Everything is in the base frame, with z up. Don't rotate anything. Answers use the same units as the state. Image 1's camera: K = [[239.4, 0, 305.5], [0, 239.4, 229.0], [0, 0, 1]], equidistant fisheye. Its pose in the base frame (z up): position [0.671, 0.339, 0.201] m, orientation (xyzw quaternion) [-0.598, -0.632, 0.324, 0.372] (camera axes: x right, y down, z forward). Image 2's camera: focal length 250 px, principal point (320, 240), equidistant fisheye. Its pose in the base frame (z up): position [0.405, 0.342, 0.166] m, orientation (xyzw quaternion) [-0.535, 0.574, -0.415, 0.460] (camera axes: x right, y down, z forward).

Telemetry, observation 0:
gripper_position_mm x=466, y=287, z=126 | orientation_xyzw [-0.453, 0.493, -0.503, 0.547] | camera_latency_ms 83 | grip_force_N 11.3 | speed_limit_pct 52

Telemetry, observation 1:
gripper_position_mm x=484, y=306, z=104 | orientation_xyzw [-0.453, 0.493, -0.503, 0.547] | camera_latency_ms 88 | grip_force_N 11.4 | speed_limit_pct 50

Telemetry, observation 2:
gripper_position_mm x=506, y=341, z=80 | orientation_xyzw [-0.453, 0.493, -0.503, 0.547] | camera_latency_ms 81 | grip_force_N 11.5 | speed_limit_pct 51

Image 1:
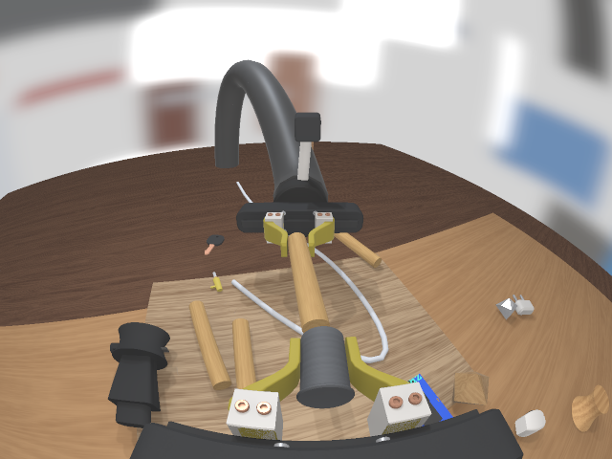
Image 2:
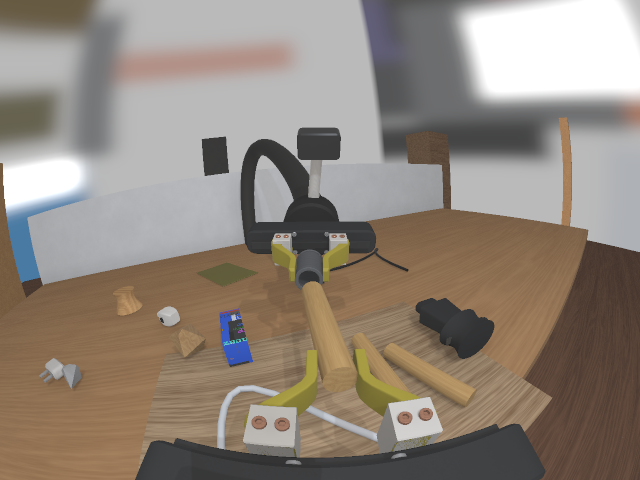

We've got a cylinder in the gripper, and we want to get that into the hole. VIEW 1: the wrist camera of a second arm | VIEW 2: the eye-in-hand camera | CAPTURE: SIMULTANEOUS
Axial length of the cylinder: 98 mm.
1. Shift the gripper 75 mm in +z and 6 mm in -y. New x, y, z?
x=506, y=335, z=155
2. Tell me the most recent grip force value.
11.5 N
